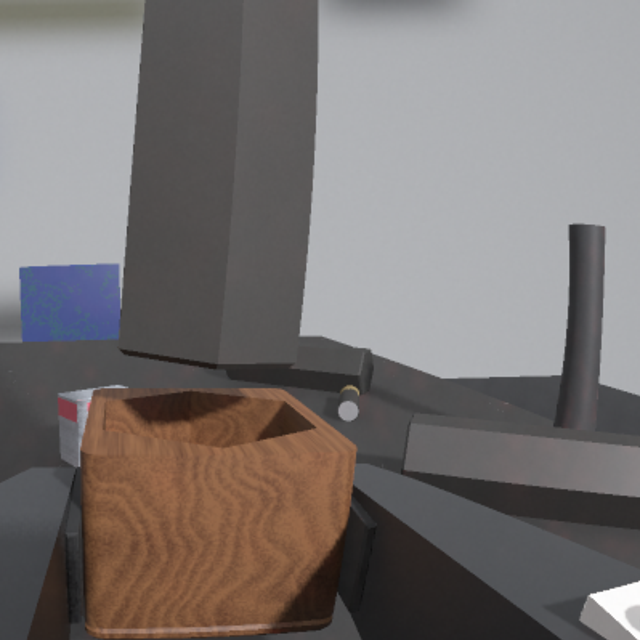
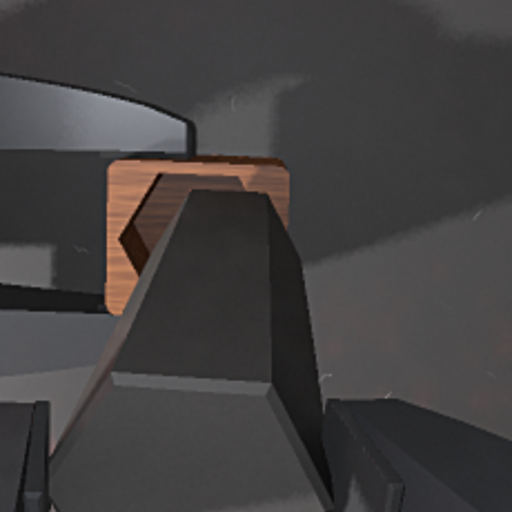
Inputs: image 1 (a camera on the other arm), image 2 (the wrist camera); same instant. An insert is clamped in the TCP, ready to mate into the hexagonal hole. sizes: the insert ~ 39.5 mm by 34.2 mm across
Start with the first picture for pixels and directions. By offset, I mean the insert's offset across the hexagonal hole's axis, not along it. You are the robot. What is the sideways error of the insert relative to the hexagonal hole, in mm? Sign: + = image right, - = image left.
-0.8 mm
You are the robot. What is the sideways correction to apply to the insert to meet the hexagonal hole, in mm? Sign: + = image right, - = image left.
+0.8 mm
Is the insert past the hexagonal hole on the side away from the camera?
Yes
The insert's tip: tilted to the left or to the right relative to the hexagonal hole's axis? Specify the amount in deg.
Left, 4°
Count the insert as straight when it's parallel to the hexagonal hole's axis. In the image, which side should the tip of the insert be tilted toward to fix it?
Right
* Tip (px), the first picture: [201, 354]
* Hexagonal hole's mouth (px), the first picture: [204, 414]
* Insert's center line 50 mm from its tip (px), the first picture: [221, 112]
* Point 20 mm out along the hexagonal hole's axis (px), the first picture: [206, 309]
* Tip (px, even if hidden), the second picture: [226, 252]
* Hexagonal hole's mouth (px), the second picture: [196, 242]
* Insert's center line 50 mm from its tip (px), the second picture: [216, 315]
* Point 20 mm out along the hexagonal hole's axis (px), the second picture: [190, 256]
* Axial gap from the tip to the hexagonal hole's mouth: 10.2 mm
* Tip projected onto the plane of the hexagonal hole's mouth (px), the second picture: [228, 245]
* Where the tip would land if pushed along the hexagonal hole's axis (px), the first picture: [200, 403]
